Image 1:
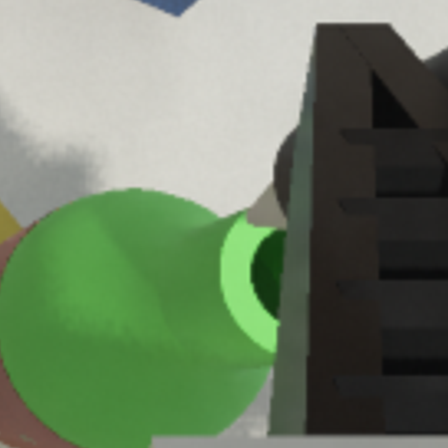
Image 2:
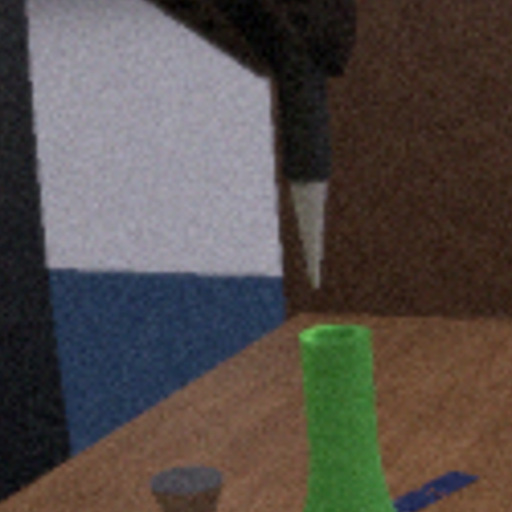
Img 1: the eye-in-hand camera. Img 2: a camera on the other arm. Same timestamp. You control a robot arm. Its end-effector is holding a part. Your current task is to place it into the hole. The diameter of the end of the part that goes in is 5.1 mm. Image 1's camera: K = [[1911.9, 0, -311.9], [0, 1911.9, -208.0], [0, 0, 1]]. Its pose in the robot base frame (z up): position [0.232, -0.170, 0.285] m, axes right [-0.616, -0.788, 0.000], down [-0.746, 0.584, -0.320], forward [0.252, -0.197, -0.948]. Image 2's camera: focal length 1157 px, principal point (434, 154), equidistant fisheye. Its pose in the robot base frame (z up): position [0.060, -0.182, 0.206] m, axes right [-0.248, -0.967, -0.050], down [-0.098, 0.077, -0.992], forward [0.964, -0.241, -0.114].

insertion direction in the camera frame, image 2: [0.05, 0.99, 0.11]
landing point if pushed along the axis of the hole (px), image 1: (226, 228)
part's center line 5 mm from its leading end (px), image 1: (277, 208)

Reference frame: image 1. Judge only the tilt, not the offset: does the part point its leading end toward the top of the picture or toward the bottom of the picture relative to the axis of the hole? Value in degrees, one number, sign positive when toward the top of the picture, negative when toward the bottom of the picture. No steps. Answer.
0
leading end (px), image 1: (253, 217)
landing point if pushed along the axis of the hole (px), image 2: (318, 326)
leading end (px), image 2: (315, 286)
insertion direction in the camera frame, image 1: [0.00, 0.32, 0.95]

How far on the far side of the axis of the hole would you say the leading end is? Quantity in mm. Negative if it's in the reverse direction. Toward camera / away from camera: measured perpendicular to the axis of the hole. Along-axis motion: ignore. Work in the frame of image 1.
-3.3
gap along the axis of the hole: 6.0 mm
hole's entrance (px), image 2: (334, 333)
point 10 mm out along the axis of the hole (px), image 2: (330, 264)

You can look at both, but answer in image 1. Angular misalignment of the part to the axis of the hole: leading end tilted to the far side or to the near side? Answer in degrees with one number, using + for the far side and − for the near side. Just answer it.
0
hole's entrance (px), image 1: (301, 277)

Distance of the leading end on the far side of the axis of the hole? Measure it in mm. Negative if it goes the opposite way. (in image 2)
+4.7

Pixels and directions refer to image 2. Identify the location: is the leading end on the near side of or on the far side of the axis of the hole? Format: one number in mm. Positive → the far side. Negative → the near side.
+4.7
